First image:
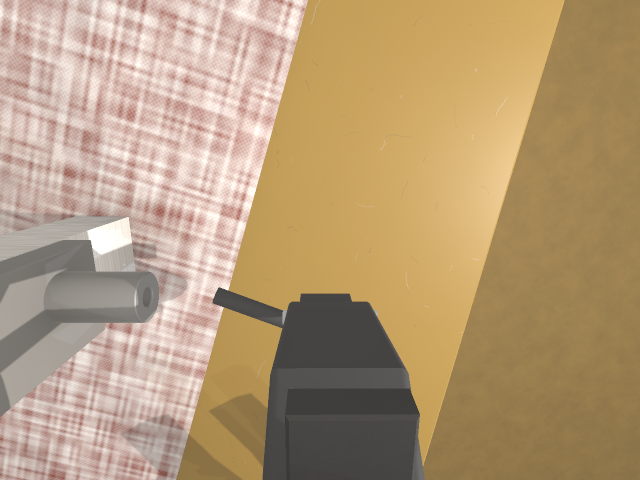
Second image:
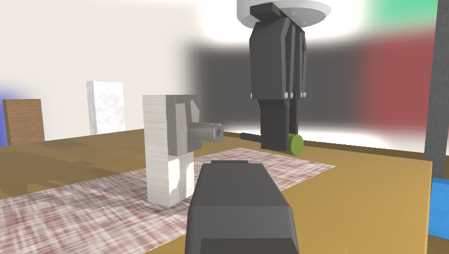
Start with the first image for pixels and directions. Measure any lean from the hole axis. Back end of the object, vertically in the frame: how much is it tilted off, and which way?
20°, down

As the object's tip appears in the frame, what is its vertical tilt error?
Tip tilted up

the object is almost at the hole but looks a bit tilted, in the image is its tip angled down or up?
its tip is angled up.

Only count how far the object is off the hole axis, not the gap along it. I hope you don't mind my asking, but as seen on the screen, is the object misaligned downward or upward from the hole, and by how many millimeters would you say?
Upward, 0.8 mm

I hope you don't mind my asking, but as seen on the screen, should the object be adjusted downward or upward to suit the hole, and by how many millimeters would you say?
Downward, 0.8 mm

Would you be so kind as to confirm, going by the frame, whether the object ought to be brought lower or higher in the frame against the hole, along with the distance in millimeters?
Lower, 0.8 mm

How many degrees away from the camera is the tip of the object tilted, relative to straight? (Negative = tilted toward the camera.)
-9°

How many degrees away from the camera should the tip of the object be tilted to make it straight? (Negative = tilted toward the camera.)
9°

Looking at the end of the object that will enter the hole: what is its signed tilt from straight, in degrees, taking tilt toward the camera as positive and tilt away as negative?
9°
